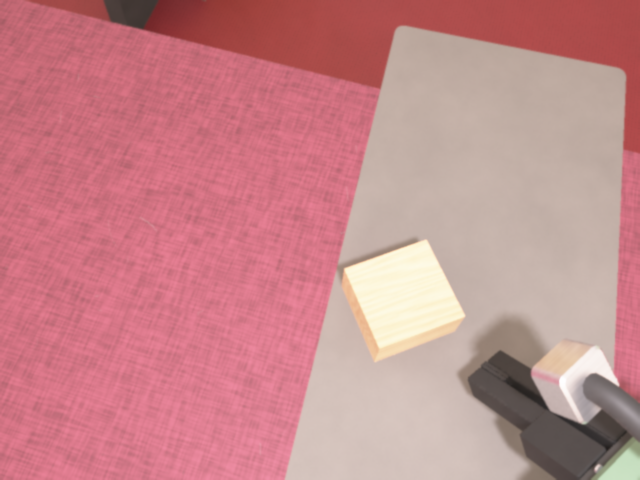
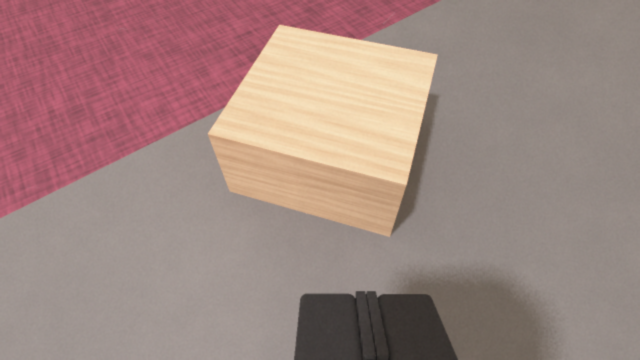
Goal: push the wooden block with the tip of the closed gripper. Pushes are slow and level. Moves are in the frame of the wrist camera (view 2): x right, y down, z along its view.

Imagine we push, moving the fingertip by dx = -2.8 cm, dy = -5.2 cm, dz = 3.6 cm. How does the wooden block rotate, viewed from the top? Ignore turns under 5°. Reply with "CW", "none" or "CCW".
CW

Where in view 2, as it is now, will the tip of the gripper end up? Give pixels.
(272, 135)

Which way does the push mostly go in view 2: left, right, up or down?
up

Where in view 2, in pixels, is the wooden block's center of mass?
(331, 124)

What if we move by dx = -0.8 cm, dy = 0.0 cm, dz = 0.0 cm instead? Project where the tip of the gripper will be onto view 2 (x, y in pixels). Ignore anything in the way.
(332, 323)

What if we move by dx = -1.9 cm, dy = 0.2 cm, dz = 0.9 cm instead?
(292, 316)
